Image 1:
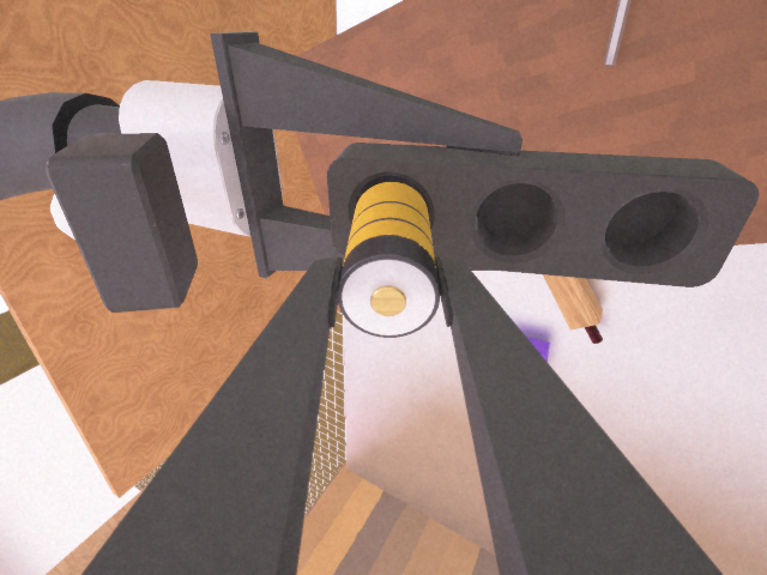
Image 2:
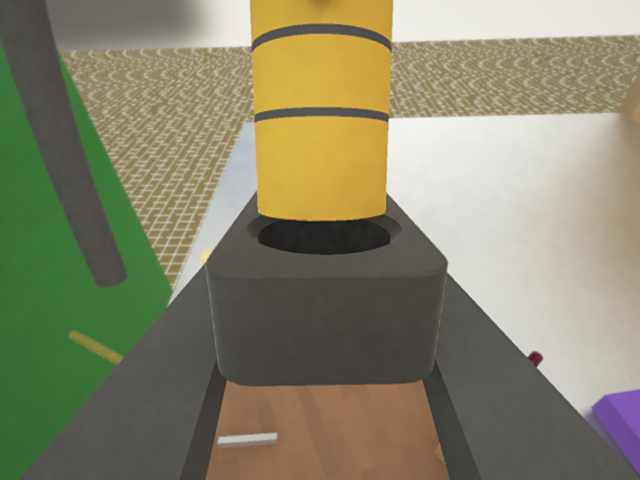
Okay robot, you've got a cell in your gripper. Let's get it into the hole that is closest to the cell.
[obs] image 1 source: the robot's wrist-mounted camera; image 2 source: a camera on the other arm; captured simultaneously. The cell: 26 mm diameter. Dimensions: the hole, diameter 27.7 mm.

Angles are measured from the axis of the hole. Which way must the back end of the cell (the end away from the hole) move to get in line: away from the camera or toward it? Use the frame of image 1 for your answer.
Away from the camera
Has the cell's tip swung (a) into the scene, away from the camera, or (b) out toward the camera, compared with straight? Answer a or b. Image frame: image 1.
a
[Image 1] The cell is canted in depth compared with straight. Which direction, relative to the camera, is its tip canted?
Away from the camera
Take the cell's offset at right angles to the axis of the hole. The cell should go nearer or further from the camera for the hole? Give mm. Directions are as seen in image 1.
Further, 0.7 mm.
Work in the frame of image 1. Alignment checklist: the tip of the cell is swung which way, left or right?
left
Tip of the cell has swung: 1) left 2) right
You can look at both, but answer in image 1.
1
